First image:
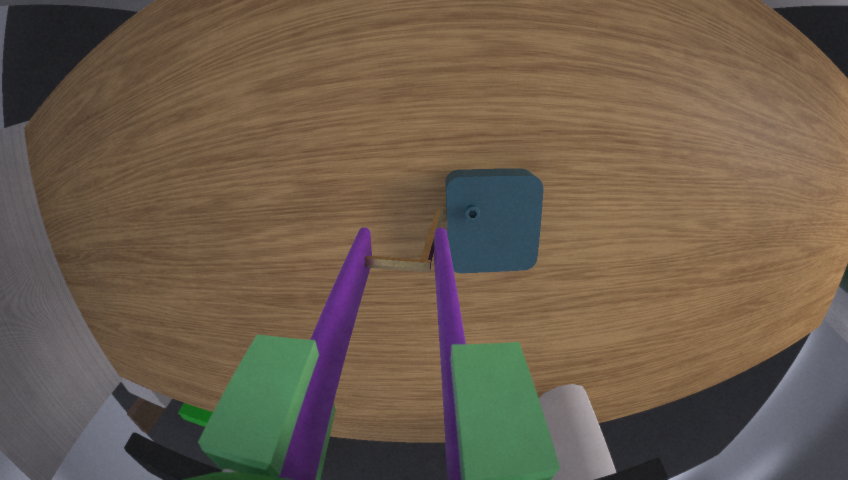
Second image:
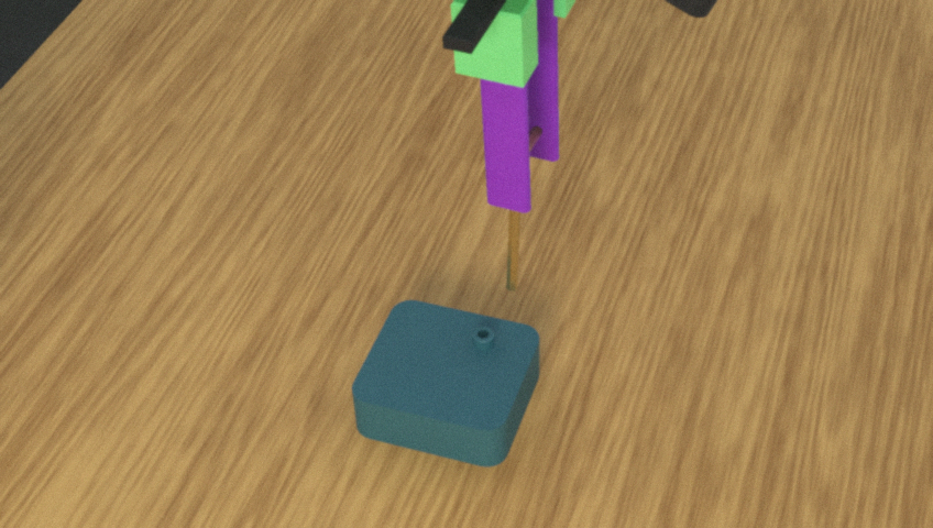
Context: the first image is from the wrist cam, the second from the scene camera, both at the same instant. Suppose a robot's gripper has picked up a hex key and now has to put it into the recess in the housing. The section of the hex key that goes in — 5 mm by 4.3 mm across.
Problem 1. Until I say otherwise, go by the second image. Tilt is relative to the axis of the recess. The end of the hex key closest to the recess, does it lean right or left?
It leans left.

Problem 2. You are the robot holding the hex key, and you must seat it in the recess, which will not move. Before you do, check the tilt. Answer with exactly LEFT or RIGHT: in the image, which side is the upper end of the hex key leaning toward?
RIGHT

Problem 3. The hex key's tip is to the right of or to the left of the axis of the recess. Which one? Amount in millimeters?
right, 13.2 mm

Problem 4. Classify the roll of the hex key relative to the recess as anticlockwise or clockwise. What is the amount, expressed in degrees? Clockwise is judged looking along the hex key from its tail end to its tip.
Can't tell exactly from this view: somewhere between 16° clockwise and 15° anticlockwise. A closer look or another angle would help.

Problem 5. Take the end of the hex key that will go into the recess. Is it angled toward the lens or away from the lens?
Toward the lens

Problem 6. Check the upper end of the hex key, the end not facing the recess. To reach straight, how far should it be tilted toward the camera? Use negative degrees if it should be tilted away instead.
5°

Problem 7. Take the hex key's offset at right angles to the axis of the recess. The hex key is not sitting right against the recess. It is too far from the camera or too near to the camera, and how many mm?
Too far from the camera, by 18.0 mm.

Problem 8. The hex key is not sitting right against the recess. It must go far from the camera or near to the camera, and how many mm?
Near to the camera, by 18.0 mm.
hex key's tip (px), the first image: [439, 211]
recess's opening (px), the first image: [472, 214]
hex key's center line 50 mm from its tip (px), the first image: [430, 245]
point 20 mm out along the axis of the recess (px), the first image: [476, 225]
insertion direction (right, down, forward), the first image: [0.04, -0.41, 0.91]
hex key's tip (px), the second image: [511, 288]
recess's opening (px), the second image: [483, 333]
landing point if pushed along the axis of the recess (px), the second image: [511, 304]
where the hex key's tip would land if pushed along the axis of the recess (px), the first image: [439, 205]

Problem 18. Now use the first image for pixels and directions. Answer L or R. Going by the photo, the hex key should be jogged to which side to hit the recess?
R

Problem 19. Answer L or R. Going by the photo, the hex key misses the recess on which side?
L
